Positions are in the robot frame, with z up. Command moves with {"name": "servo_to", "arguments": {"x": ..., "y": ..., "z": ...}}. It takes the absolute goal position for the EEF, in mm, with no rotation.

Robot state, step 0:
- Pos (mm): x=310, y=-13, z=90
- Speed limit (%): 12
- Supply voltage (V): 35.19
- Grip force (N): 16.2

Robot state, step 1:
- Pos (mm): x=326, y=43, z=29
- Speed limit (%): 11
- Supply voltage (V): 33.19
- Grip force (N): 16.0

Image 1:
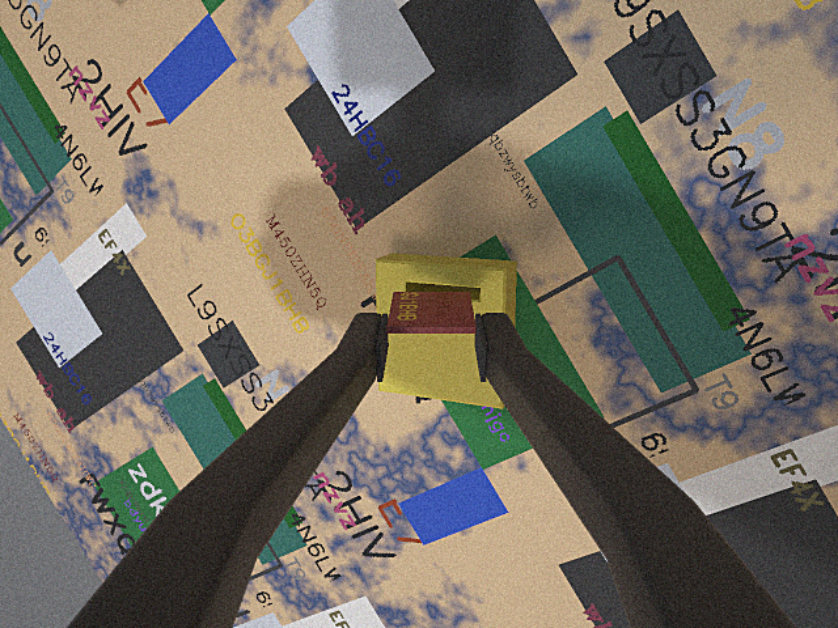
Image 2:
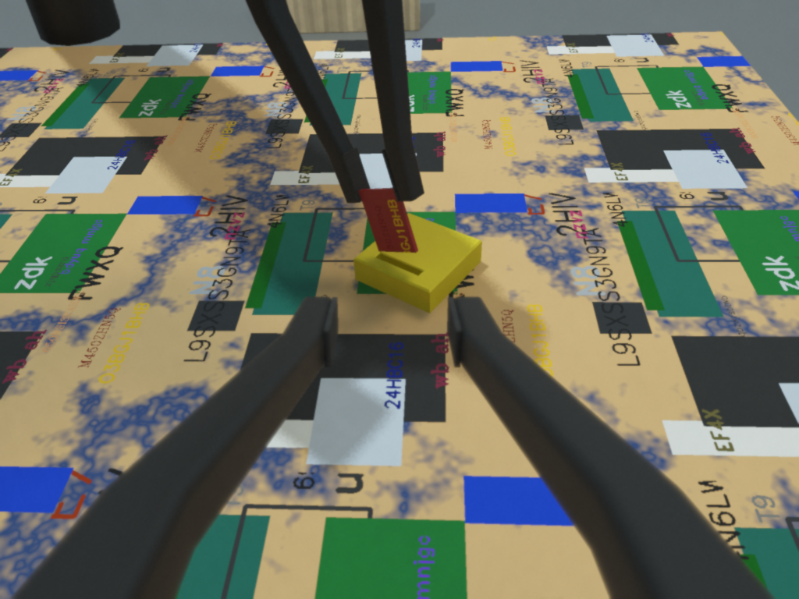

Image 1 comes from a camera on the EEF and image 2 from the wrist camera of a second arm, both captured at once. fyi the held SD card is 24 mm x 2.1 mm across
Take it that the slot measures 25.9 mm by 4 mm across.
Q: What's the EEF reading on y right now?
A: 43

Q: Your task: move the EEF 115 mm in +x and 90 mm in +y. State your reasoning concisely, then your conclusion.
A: Now at x=326, y=43, z=29
Move by x=115, y=90, z=0
x: 326 + 115 = 441
y: 43 + 90 = 133
z: 29 + 0 = 29
Answer: {"name": "servo_to", "arguments": {"x": 441, "y": 133, "z": 29}}

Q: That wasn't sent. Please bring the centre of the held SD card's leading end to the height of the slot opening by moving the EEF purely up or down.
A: {"name": "servo_to", "arguments": {"x": 326, "y": 43, "z": 21}}

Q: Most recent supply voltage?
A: 33.19 V
